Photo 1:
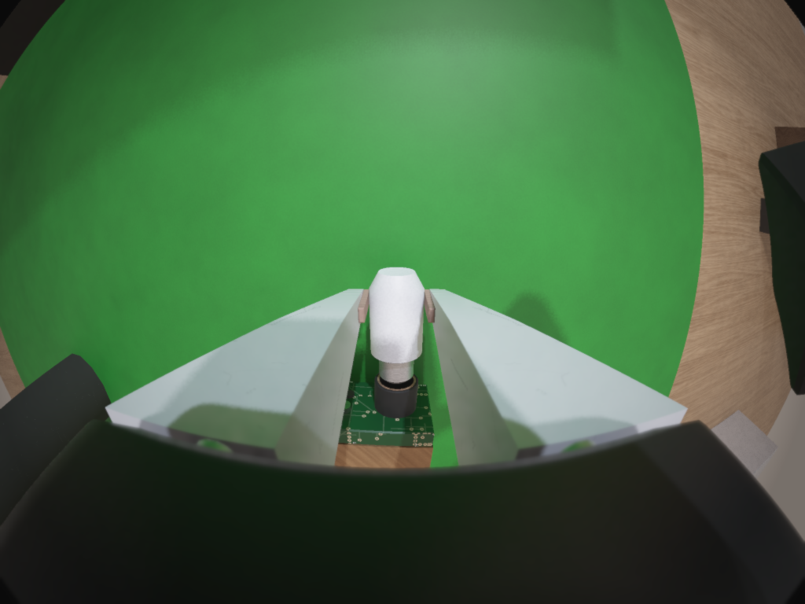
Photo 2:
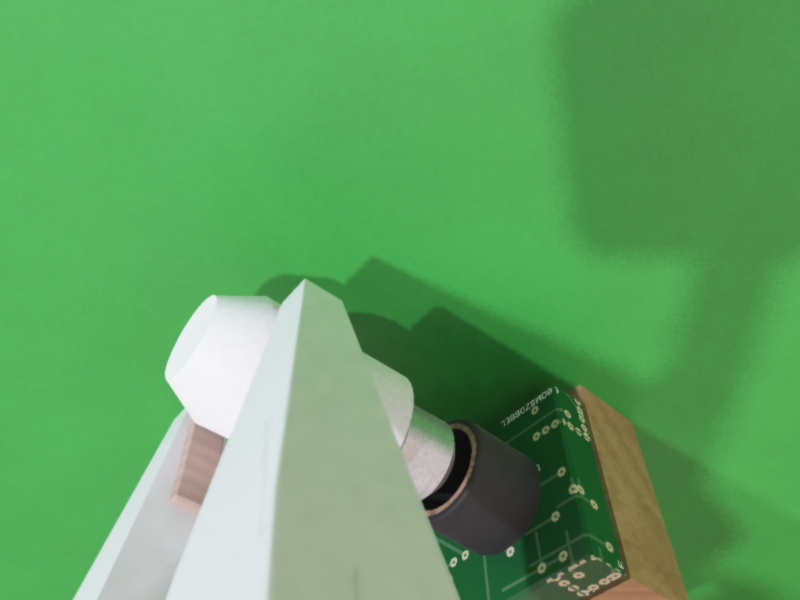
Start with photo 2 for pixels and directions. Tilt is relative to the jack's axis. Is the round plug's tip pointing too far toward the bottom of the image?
No
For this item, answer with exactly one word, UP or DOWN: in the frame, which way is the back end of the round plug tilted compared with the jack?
DOWN
